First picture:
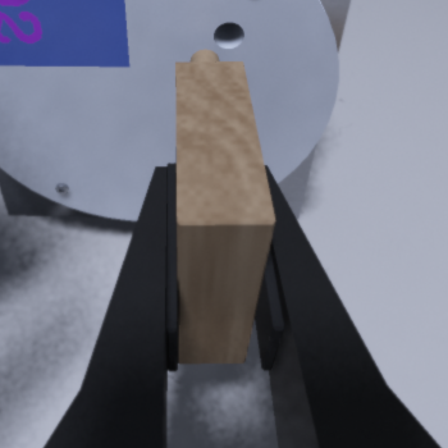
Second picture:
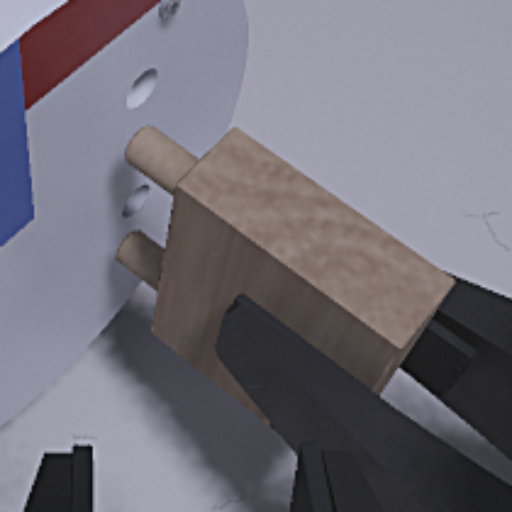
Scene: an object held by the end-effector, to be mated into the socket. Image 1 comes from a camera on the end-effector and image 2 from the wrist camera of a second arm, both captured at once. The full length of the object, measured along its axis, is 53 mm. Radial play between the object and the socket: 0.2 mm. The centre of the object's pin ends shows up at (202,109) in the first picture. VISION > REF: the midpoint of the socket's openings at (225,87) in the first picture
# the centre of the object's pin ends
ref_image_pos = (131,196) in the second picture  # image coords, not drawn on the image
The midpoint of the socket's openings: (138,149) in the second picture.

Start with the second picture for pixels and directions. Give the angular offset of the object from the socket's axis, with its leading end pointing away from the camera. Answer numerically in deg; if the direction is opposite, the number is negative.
-3
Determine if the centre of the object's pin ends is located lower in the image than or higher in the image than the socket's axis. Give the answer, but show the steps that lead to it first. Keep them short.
Leading end at (131,196), socket at (138,149)
Gap along the axis ≈ 3.8 mm
Pushed straight in, it lands at (115,184)
Its miss has a component of 42.5 px down in the image
Scale that way ≈ 5.74 px/mm
Offset = 42.5 / 5.74 = 7.4 mm
Answer: Lower
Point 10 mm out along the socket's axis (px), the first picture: (227,111)
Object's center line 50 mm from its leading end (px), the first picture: (216,291)
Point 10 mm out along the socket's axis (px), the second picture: (182,181)
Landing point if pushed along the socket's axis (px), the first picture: (202,100)
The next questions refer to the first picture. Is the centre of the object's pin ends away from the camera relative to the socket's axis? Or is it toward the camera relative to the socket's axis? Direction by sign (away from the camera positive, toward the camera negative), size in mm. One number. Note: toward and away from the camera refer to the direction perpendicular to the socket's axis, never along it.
+3.7
